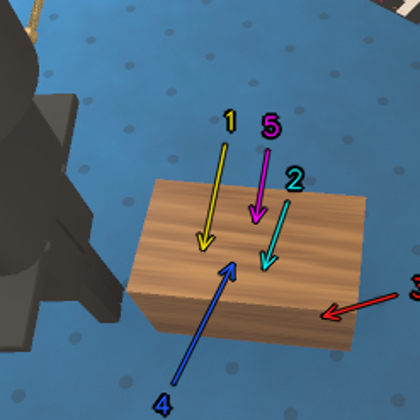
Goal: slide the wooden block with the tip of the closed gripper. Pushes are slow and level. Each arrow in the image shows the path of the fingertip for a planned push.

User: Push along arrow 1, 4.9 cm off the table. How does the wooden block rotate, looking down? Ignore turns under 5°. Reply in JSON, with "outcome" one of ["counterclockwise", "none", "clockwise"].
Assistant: {"outcome": "counterclockwise"}
